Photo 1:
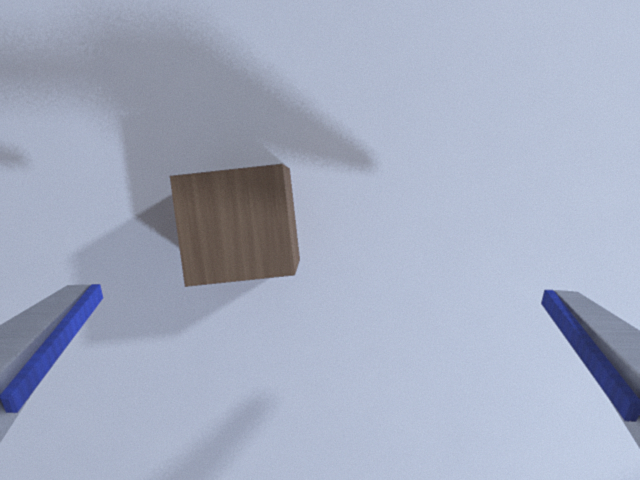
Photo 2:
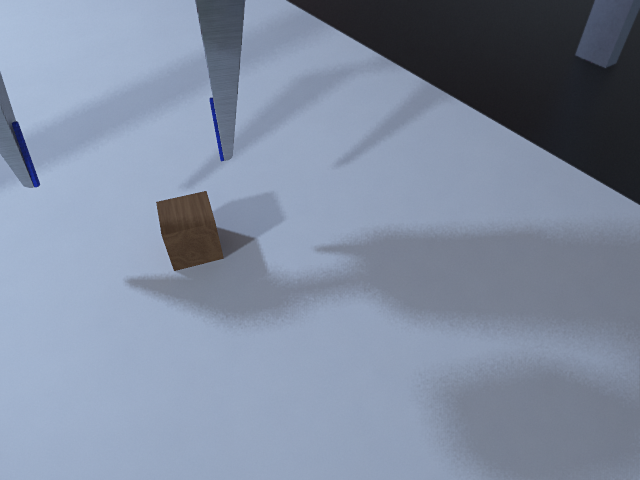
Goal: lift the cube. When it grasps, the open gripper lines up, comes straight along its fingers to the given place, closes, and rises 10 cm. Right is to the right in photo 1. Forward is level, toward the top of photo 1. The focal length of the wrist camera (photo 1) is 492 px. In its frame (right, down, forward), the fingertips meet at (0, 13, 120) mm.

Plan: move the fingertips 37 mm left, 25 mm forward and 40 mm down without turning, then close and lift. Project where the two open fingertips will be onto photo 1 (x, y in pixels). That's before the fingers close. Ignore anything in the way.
(37, 187) and (372, 191)

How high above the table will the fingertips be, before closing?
18 mm

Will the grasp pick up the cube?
Yes.

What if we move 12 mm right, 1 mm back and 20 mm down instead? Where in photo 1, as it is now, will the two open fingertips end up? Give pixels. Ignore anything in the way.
(177, 281) and (554, 285)

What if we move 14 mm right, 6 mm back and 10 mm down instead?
(174, 305) and (577, 310)

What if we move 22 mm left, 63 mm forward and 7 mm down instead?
(13, 30) and (450, 35)
